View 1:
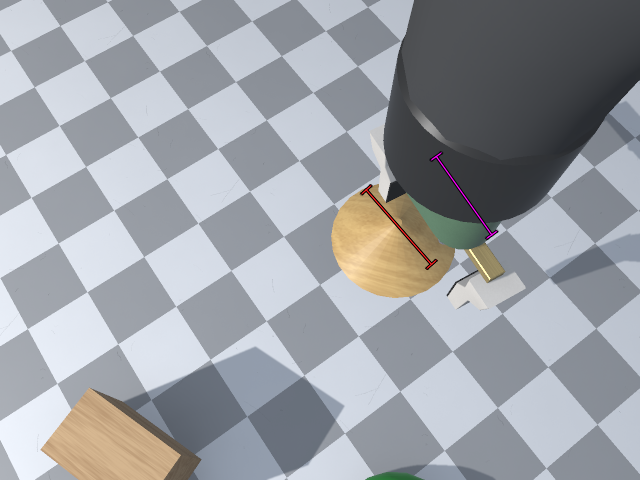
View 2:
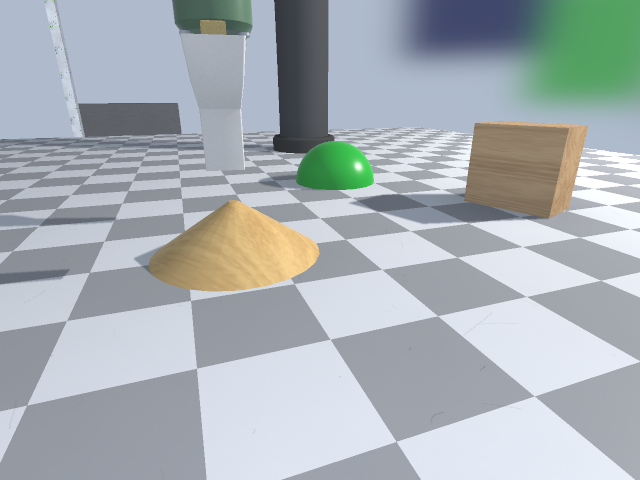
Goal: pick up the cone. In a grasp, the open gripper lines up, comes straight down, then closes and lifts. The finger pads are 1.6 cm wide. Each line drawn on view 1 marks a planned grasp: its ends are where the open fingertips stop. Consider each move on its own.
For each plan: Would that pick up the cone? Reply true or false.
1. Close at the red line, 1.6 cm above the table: false
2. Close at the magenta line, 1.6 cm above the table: false
